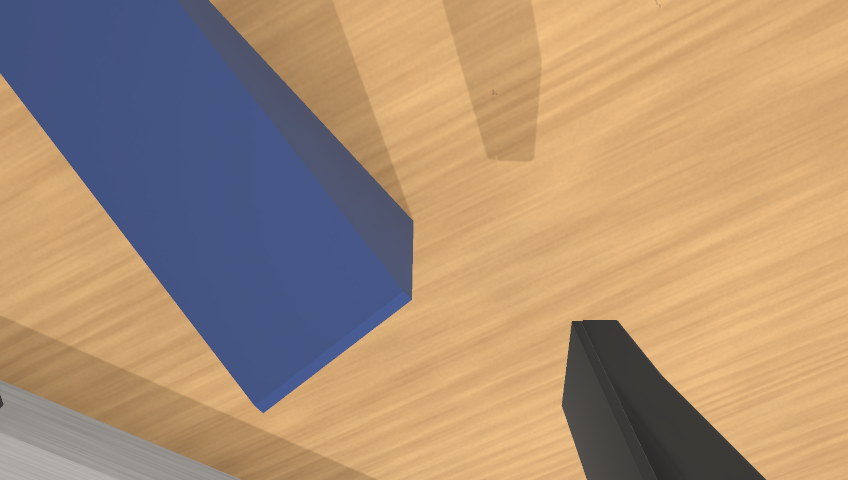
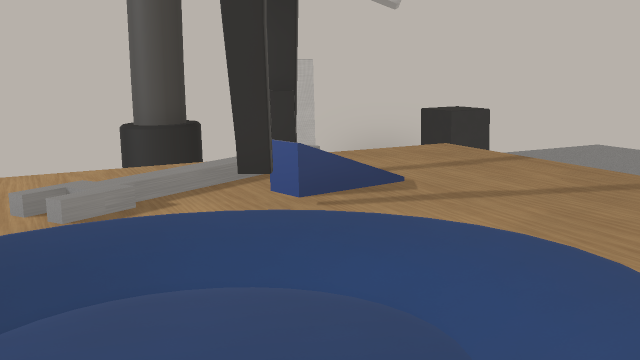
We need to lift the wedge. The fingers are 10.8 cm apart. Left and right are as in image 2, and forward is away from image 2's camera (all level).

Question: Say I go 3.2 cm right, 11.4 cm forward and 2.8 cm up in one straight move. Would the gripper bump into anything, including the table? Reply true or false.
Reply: true
